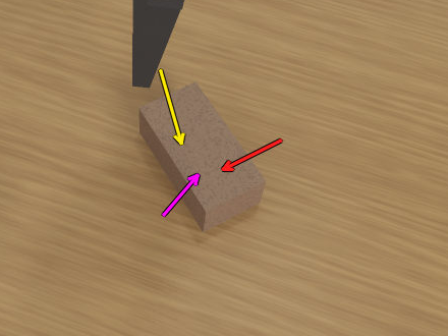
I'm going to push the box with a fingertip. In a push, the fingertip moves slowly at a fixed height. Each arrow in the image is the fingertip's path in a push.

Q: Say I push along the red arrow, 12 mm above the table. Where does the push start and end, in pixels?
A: From (280, 140) to (223, 169)

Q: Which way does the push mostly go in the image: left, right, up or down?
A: left

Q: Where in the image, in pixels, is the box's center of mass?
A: (199, 155)

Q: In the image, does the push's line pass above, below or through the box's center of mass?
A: Below it

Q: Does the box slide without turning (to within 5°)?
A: No.
